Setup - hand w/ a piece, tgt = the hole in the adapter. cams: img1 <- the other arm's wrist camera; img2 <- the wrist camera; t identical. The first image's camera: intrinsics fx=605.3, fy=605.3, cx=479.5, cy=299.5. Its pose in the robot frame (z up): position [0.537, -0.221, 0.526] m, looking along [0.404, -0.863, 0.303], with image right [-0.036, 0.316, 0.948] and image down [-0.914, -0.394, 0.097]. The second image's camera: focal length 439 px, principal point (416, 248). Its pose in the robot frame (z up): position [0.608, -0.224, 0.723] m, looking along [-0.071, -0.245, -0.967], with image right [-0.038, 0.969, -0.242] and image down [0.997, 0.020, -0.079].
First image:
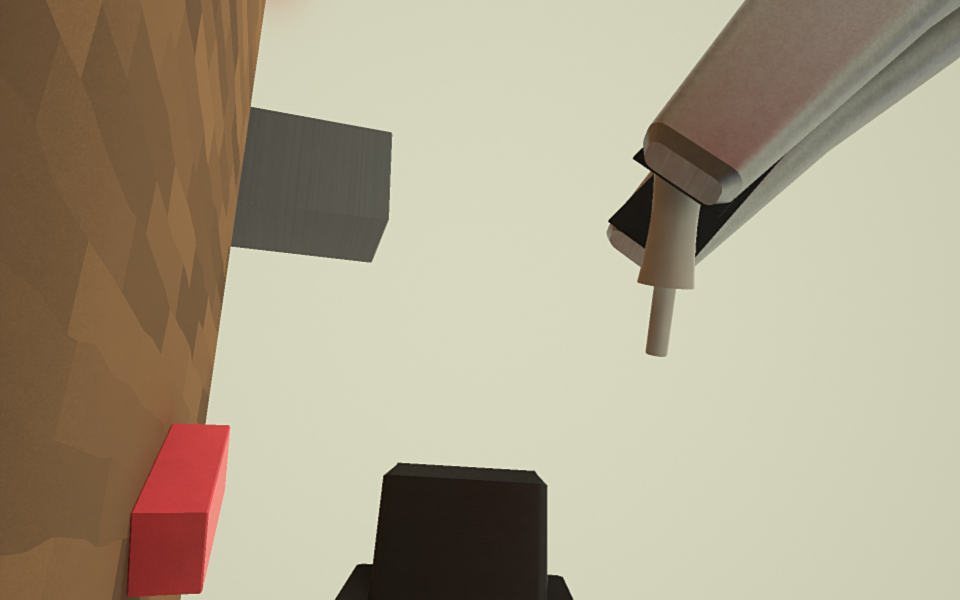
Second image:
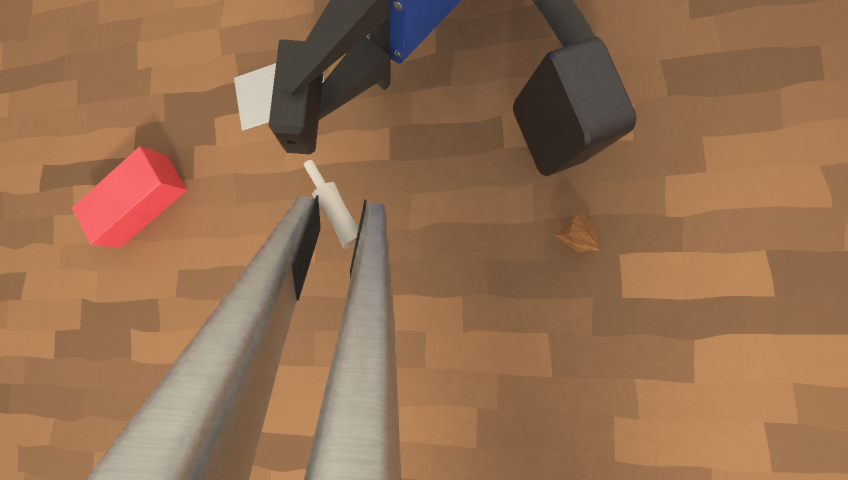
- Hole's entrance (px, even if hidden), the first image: (476, 472)
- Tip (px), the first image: (656, 354)
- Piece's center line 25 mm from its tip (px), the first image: (676, 199)
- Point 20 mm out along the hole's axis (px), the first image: (482, 362)
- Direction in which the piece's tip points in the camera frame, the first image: [-0.08, 0.98, 0.15]
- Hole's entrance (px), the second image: (291, 142)
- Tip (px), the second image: (308, 162)
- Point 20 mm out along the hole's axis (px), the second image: (286, 187)
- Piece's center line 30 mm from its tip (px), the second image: (349, 233)
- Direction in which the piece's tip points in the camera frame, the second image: [-0.51, -0.85, 0.13]
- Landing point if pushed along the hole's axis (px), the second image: (313, 114)
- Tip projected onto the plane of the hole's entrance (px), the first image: (664, 467)
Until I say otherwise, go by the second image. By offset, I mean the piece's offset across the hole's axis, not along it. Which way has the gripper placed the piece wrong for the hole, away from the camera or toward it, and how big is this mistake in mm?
Toward the camera, 30.7 mm.
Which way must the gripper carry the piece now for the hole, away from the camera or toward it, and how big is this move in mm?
Away from the camera, 30.7 mm.
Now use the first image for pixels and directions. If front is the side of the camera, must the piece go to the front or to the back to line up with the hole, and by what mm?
To the back, 9.7 mm.
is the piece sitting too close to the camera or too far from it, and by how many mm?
too close to the camera, 9.7 mm
